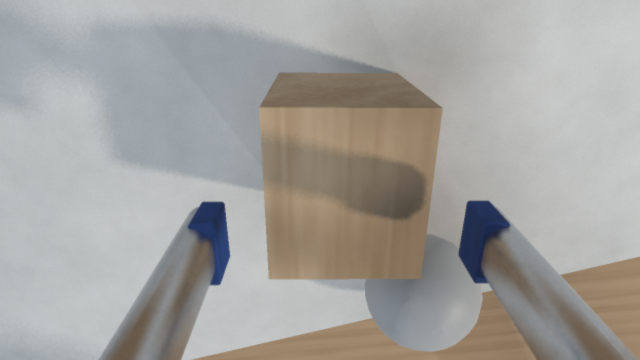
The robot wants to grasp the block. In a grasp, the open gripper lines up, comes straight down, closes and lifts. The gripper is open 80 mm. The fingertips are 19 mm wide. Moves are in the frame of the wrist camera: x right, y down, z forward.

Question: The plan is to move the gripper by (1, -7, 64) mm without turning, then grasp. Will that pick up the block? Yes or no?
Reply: Yes
